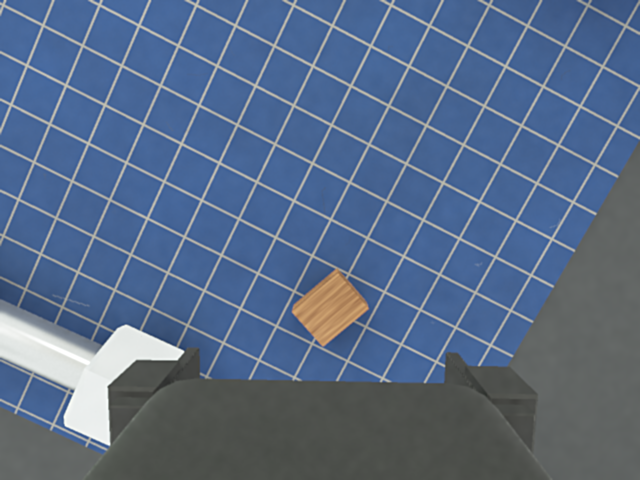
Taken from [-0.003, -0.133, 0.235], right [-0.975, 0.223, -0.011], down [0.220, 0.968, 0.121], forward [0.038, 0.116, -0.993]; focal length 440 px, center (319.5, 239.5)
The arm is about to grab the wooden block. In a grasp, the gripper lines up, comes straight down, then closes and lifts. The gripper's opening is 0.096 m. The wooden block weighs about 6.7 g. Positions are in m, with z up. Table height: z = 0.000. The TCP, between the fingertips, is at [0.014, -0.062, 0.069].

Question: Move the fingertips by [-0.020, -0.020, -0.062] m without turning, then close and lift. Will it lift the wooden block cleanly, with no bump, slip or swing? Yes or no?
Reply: No

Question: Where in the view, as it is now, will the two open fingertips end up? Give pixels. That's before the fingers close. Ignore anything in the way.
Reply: [260, 278] and [442, 281]

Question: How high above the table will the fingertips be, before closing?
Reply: 0.007 m

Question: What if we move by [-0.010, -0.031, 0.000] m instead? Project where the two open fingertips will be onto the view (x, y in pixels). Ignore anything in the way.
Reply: [204, 289] and [453, 293]

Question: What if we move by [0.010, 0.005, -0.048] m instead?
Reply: [210, 344] and [401, 348]

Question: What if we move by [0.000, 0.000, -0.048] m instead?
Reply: [227, 330] and [418, 333]

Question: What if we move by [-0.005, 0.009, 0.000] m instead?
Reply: [217, 389] and [459, 394]

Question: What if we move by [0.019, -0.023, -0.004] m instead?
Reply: [142, 323] and [383, 327]

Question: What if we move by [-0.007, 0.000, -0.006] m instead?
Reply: [222, 360] and [458, 364]

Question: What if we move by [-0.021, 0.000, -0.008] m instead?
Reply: [255, 351] and [490, 356]
